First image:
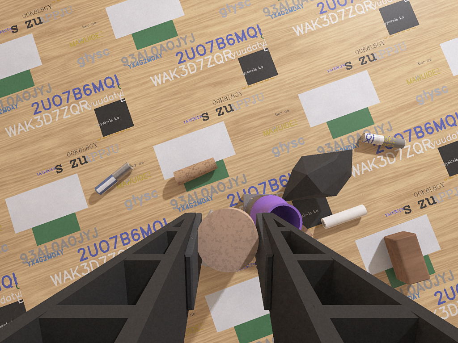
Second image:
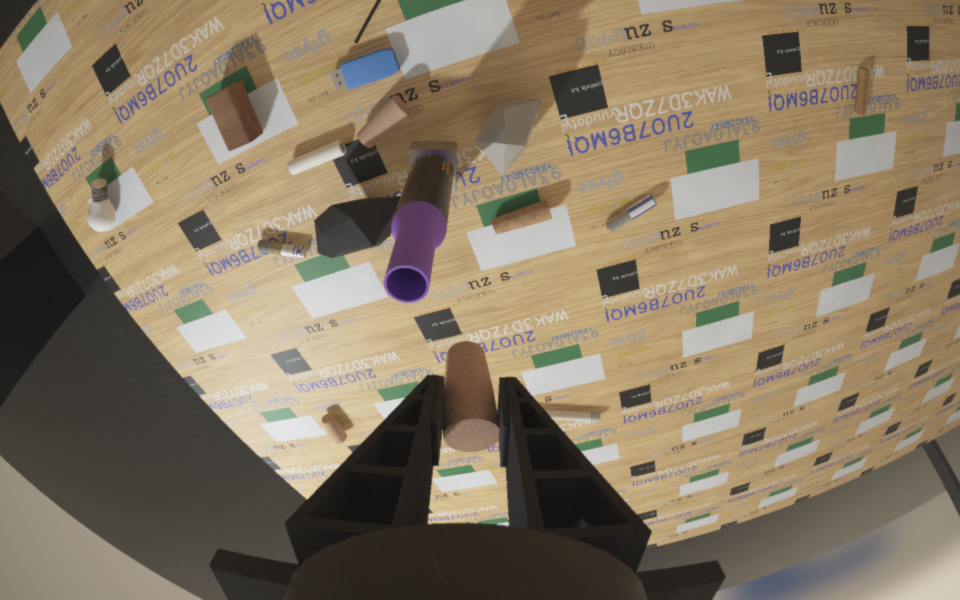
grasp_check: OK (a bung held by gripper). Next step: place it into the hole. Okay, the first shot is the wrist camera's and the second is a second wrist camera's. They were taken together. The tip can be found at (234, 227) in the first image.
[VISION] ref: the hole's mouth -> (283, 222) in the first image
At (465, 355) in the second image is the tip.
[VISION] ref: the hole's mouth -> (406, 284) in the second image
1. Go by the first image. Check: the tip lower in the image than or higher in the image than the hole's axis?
higher

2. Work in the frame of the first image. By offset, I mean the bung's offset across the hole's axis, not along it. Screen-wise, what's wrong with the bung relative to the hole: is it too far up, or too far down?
It's too far up on the screen.
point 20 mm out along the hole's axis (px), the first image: (290, 225)
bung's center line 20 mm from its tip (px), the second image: (468, 394)
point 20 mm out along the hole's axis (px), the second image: (400, 312)
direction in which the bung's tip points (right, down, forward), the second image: [-0.08, -0.61, 0.79]
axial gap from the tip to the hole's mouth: 4.30 cm
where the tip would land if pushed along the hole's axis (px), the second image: (467, 289)
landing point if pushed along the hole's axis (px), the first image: (233, 219)
